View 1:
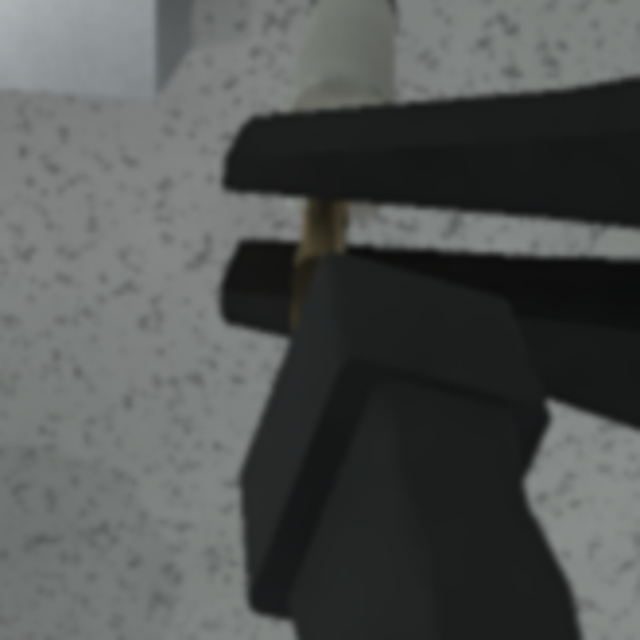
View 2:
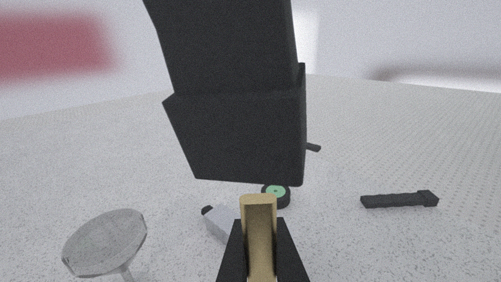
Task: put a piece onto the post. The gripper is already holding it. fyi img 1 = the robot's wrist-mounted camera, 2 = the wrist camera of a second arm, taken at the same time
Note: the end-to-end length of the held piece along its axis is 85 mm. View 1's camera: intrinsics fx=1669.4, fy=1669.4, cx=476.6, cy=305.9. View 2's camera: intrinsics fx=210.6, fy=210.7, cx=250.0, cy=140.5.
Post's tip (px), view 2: [257, 198]
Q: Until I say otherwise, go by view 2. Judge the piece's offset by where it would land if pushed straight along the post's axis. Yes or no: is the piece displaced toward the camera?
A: Yes
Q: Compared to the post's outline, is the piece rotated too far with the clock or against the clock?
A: with
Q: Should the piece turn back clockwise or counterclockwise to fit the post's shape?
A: counterclockwise
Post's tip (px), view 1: [315, 310]
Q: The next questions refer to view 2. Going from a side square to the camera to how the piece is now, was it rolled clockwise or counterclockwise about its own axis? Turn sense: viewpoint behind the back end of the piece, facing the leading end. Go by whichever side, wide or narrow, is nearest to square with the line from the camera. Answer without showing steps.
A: Clockwise
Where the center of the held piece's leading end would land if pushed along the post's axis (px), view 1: [374, 318]
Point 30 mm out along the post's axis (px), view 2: [250, 50]
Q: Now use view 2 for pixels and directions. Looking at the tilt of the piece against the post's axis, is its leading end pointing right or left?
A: Right
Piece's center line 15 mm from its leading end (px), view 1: [400, 526]
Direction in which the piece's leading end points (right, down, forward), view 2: [0.17, 0.81, 0.56]
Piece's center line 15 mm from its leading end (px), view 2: [235, 71]
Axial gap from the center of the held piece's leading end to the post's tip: 13.2 mm
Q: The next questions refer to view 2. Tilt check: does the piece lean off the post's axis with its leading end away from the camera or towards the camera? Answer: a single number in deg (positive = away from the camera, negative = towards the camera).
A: 7
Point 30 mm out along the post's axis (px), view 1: [289, 504]
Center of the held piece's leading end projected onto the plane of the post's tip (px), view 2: [256, 213]
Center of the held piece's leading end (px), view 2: [253, 157]
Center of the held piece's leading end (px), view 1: [371, 391]
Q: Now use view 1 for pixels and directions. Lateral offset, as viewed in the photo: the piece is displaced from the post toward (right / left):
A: Right
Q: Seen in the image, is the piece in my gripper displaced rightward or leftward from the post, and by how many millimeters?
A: Rightward, 4.2 mm
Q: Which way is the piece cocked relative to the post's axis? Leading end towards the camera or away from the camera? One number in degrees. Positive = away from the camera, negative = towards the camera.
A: -6
